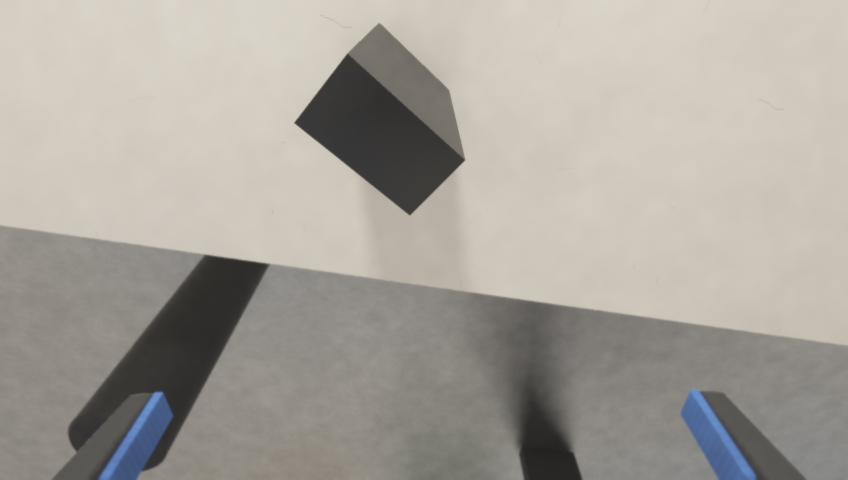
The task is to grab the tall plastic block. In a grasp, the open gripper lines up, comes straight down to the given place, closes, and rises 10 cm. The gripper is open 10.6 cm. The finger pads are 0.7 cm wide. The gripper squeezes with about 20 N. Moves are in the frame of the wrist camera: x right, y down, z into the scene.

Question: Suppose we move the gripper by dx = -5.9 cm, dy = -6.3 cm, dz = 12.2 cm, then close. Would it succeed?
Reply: No.

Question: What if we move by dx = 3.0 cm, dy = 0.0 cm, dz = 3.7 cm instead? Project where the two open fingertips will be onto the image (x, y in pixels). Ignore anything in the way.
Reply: [346, 356] and [713, 354]

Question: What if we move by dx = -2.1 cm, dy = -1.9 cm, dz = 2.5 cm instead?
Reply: [145, 296] and [549, 294]

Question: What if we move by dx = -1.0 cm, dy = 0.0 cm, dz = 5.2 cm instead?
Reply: [231, 344] and [559, 342]
